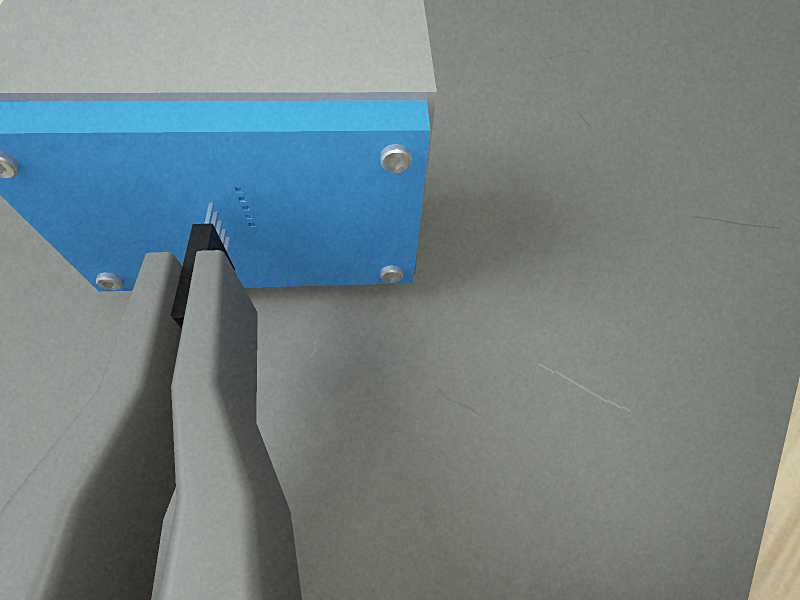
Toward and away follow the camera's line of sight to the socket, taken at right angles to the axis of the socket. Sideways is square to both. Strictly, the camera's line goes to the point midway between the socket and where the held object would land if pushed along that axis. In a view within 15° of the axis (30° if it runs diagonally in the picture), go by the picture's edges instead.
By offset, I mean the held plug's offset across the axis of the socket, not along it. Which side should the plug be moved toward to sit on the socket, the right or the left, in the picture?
right

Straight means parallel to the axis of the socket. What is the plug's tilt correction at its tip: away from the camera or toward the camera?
The tip needs 2° toward the camera.

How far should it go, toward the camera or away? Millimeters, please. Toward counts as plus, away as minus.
+5.2 mm
